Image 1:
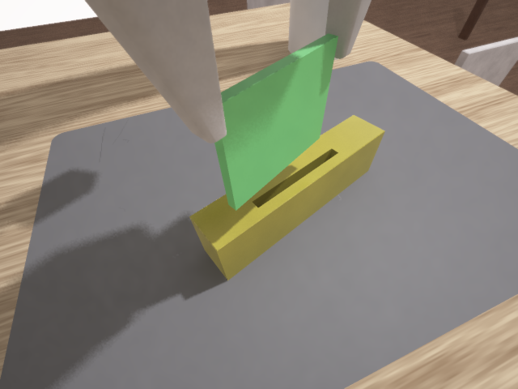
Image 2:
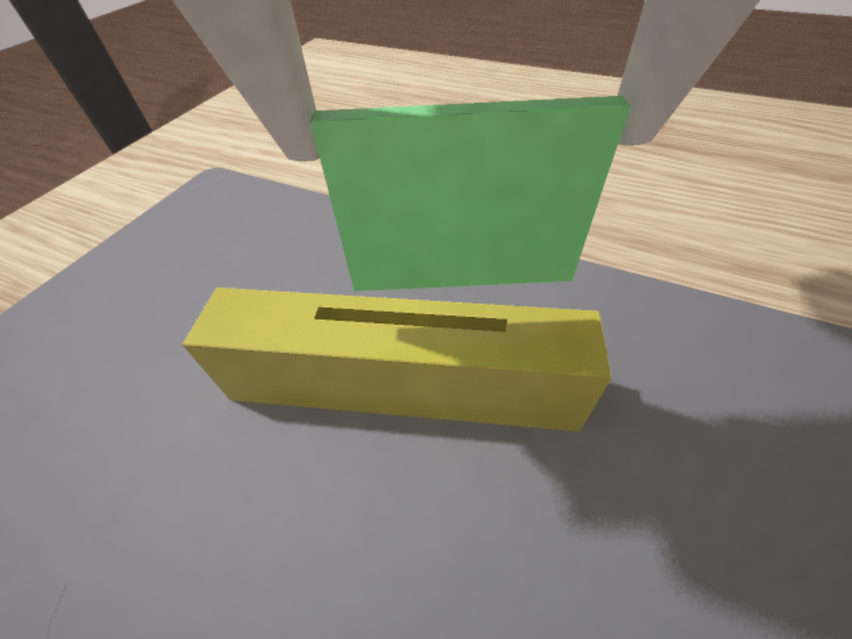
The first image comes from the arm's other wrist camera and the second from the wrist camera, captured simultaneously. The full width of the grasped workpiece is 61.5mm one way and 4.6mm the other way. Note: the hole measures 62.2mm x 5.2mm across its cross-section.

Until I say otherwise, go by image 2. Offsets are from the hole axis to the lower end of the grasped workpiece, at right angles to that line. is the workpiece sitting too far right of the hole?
yes
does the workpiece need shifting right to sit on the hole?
no
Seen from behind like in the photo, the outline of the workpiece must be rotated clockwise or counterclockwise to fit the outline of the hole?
clockwise
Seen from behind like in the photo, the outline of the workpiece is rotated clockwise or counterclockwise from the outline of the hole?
counterclockwise
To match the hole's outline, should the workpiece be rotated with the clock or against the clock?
with
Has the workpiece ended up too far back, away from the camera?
No
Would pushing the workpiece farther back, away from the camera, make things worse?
No
